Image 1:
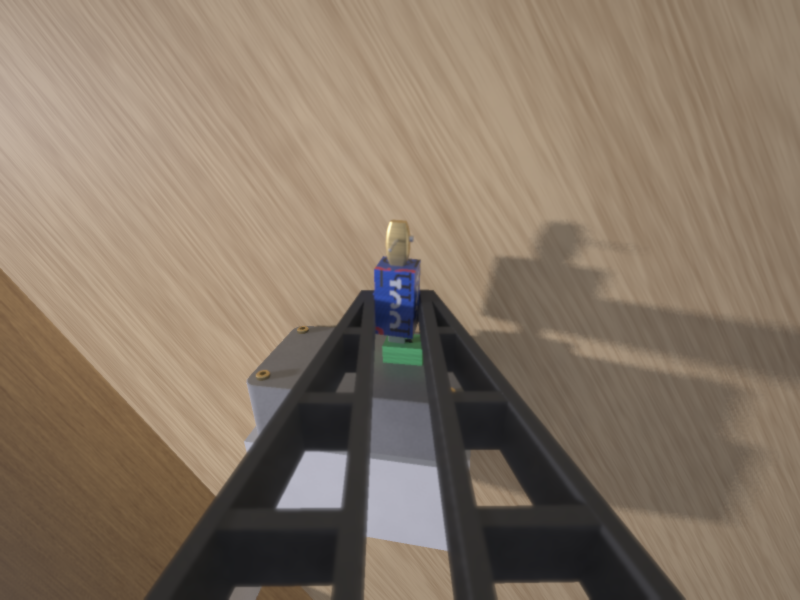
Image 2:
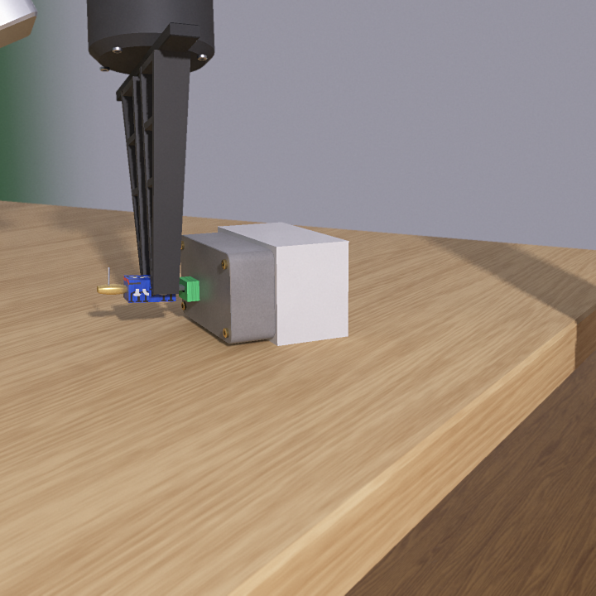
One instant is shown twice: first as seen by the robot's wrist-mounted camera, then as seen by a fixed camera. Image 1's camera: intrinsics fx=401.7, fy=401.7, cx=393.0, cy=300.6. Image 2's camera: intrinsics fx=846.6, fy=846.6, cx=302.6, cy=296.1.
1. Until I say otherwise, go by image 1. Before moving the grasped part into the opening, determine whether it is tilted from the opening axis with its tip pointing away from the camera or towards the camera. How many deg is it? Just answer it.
Away, 4°
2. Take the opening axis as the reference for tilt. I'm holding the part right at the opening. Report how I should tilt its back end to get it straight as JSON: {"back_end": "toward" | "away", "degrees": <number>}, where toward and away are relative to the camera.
{"back_end": "away", "degrees": 4}
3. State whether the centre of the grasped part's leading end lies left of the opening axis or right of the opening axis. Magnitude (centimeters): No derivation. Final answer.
Left, 0.3 cm
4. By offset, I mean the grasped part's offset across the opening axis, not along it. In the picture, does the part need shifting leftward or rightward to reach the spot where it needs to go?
It needs shifting rightward.
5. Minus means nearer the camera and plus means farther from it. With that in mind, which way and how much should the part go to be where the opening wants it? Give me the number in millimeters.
+1 mm
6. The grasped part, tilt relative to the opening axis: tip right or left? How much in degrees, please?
Left, 2°
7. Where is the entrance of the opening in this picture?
[404, 340]
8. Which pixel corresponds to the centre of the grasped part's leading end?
[397, 341]
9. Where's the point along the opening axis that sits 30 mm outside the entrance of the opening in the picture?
[402, 261]
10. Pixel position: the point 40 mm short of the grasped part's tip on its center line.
[398, 233]
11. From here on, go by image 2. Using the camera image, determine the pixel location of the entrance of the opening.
[182, 289]
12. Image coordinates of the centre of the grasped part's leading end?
[183, 287]
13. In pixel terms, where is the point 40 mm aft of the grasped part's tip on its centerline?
[105, 289]
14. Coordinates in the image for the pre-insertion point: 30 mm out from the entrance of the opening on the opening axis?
[126, 295]
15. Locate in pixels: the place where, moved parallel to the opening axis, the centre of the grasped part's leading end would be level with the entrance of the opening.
[184, 287]
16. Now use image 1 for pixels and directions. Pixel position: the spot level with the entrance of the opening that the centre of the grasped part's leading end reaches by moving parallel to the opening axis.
[397, 342]
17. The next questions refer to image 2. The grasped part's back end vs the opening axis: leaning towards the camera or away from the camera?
Away
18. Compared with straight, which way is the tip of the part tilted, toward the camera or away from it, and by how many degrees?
Toward the camera, 2°
